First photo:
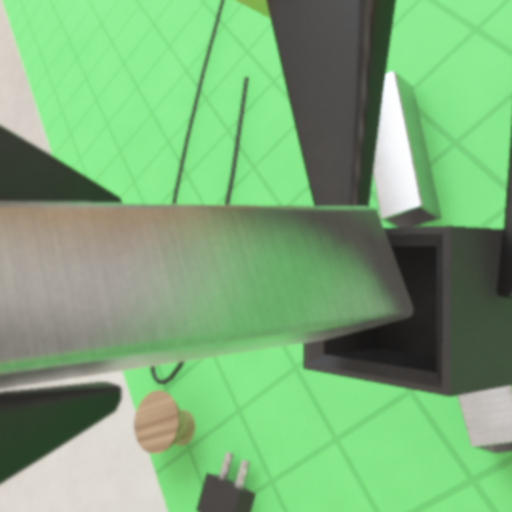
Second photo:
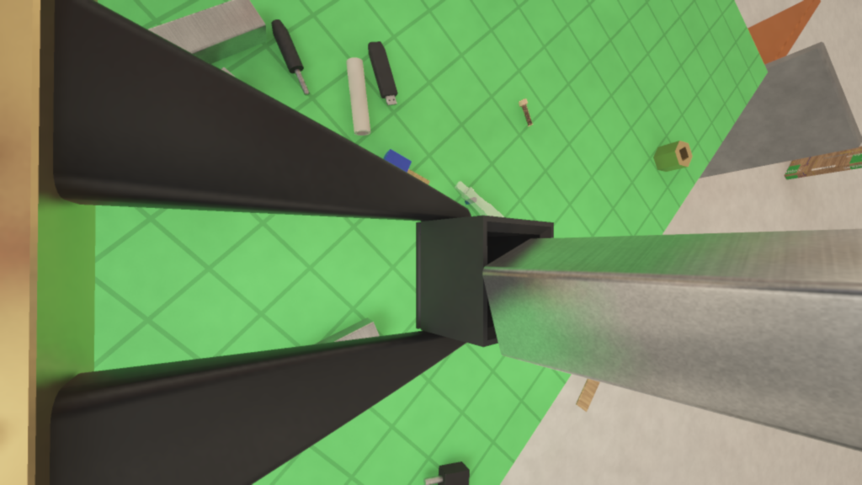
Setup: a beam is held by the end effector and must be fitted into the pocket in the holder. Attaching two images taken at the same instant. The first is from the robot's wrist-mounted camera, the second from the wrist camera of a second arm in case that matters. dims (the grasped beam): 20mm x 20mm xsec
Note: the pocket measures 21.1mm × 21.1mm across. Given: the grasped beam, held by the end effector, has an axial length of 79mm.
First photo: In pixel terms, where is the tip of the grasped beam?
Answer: x=344, y=276
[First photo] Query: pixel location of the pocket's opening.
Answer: x=369, y=304
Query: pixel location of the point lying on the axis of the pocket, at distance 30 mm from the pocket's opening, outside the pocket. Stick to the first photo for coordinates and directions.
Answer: x=252, y=310
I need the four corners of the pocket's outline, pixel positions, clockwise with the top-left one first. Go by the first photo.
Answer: x=317, y=246, x=430, y=245, x=429, y=373, x=317, y=355
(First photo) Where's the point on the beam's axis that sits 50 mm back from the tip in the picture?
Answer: x=124, y=292
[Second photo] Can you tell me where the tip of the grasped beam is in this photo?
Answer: x=518, y=294
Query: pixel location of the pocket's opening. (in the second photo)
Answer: x=522, y=277
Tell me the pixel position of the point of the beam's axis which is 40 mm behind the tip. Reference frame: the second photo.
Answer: x=776, y=321
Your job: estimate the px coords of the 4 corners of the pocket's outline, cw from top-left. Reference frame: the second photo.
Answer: x=493, y=231, x=547, y=234, x=547, y=317, x=493, y=329
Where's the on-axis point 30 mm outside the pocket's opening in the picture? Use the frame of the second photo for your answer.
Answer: x=673, y=288
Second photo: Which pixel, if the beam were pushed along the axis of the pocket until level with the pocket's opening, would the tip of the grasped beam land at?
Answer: x=509, y=293
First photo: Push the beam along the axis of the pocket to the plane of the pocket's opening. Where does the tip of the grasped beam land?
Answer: x=352, y=276
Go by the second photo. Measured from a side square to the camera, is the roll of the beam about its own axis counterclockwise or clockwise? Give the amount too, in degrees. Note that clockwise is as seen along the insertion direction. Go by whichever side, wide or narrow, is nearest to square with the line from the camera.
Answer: Counterclockwise, 28°
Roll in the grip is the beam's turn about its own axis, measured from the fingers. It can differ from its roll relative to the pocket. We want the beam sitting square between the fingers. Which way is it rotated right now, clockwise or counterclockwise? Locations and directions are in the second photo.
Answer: Right now it's rotated counterclockwise, by 20°.
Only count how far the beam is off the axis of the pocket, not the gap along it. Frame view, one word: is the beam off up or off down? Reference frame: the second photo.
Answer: down
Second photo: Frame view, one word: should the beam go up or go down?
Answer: up
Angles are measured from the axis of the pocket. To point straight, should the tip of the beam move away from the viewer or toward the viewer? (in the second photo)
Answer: away
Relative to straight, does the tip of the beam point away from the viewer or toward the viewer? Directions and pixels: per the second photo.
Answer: toward
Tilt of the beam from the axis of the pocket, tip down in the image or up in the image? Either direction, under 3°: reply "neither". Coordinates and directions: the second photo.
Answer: neither
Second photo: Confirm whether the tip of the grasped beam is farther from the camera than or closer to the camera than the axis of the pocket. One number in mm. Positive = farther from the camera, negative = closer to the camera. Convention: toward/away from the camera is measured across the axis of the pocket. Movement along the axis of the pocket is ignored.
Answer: -4.6
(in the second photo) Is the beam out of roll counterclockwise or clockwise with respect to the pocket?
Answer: Counterclockwise
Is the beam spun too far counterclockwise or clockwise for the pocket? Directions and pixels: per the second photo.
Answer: Counterclockwise
